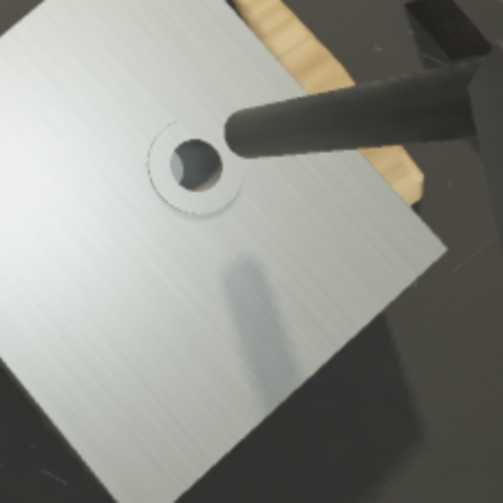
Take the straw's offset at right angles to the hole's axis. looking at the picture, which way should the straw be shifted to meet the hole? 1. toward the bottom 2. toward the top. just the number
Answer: 1

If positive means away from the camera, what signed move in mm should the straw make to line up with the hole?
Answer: -4 mm

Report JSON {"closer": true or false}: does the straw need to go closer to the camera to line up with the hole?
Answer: {"closer": true}

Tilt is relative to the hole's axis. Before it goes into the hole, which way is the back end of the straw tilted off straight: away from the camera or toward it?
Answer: The back end is tilted 4° away from the camera.

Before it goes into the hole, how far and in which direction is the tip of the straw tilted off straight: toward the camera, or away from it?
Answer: 4° toward the camera

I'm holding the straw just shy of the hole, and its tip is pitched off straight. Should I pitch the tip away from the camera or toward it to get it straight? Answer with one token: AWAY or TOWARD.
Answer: AWAY
